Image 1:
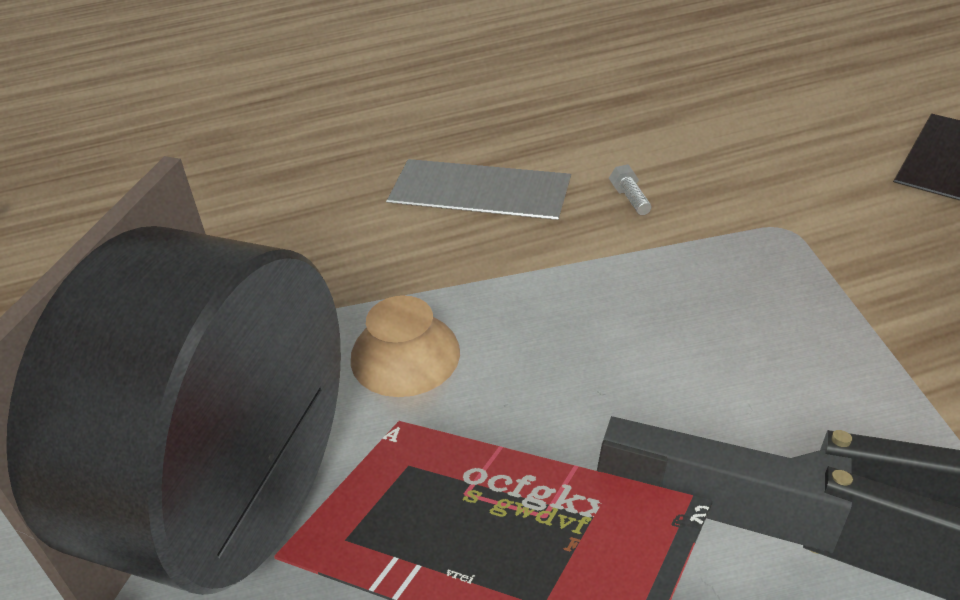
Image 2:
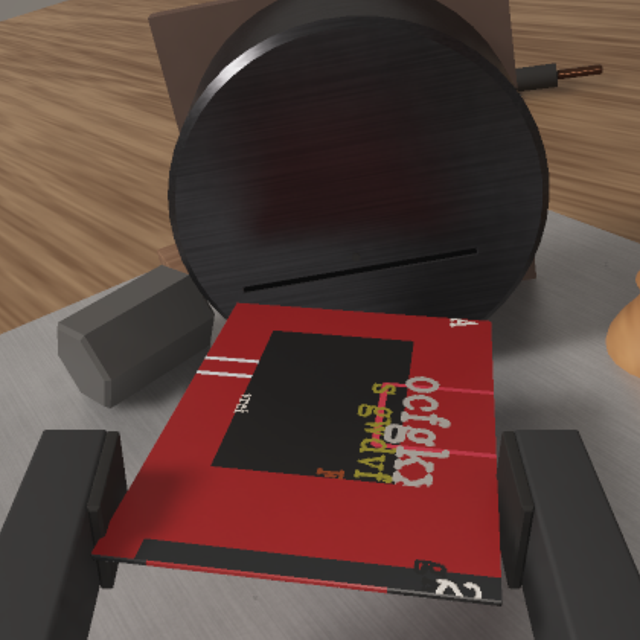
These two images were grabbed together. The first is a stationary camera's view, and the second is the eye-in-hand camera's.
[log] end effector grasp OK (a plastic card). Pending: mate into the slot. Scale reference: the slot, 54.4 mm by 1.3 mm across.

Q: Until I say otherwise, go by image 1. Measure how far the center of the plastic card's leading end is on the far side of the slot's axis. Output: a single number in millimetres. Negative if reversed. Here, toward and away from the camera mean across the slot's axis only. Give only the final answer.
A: 0.0
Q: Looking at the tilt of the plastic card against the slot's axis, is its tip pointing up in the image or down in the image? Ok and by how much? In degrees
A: up, 2°
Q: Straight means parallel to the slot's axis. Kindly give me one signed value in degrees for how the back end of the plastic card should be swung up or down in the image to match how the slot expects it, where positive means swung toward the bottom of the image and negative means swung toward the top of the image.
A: -2°
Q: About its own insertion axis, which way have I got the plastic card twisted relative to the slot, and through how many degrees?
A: Clockwise, through 11 degrees.
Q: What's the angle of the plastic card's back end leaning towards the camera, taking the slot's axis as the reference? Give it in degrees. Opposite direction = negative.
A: 10
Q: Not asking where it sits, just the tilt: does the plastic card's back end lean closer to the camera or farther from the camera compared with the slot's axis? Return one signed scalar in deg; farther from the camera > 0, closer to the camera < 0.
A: -10
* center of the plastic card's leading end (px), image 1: (341, 483)
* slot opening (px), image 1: (273, 466)
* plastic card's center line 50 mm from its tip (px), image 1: (522, 537)
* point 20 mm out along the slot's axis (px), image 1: (344, 484)
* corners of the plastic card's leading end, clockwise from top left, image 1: (395, 423), (396, 425), (278, 554), (277, 551)
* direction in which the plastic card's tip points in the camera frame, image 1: [-0.88, -0.16, 0.44]
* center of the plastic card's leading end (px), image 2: (361, 313)
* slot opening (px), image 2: (358, 271)
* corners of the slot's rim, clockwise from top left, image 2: (247, 287), (472, 249), (472, 254), (248, 292)
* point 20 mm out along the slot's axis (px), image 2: (361, 315)
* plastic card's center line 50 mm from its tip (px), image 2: (328, 435)
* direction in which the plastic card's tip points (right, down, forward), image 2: [0.16, -0.36, 0.92]
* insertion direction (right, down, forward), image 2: [0.01, -0.47, 0.88]
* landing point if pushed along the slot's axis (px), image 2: (358, 271)
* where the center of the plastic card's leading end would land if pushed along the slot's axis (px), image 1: (273, 465)
